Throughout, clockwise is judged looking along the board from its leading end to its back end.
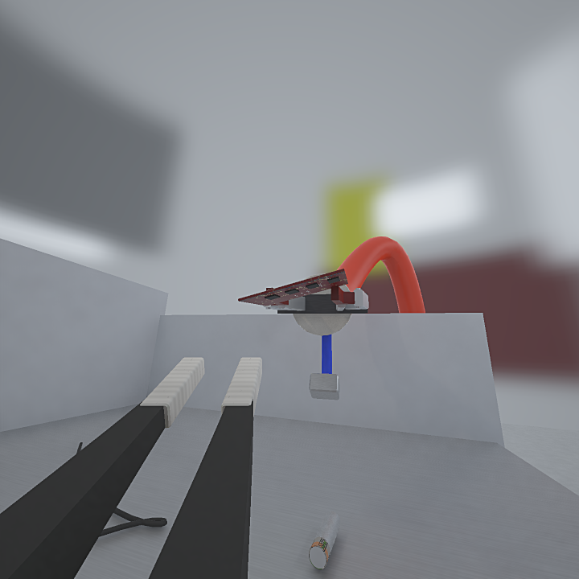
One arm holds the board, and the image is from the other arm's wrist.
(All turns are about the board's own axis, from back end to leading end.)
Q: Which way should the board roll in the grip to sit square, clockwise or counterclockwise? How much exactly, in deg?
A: 14° clockwise
